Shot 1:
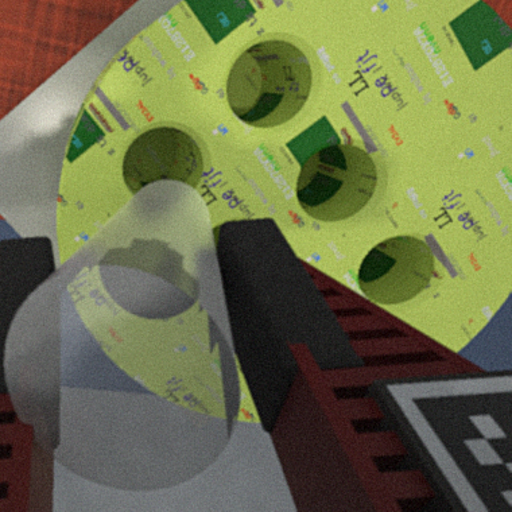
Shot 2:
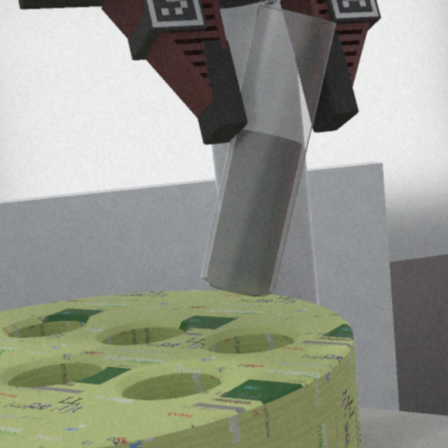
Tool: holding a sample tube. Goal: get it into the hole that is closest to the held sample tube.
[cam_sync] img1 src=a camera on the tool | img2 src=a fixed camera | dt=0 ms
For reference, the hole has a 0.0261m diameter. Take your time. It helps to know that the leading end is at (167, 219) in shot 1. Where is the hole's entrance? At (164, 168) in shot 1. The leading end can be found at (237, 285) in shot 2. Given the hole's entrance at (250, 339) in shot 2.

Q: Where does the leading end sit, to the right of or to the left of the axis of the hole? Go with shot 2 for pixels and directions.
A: Left

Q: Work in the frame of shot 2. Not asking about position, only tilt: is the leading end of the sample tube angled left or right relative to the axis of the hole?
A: Left

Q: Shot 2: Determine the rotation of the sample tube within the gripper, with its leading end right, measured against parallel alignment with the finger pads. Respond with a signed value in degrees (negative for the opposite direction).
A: -15

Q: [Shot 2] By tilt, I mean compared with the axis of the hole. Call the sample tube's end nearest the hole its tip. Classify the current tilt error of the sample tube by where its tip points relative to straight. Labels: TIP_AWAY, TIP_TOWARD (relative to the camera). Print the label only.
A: TIP_AWAY

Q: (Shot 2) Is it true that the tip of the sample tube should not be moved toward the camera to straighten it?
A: No

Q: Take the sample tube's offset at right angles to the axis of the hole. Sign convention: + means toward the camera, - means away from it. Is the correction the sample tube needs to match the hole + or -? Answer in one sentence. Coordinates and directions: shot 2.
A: The correction is +.

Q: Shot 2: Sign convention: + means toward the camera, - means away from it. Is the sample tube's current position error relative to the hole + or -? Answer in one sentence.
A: The error is -.

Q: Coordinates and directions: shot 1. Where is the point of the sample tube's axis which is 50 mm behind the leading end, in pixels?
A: (149, 272)

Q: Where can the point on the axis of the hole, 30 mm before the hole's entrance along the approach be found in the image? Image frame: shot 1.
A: (188, 194)

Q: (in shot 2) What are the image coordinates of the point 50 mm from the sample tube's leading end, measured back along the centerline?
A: (272, 127)

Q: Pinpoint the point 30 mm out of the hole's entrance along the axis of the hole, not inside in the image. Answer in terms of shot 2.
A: (241, 240)

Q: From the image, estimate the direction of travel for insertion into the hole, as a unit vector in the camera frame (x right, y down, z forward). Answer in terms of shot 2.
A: [0.08, 0.98, 0.16]

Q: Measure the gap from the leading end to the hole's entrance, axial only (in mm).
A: 14.1 mm

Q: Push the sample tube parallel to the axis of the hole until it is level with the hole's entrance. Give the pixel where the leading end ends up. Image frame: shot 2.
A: (241, 330)

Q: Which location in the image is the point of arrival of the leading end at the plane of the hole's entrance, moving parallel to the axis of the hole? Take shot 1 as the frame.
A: (158, 205)
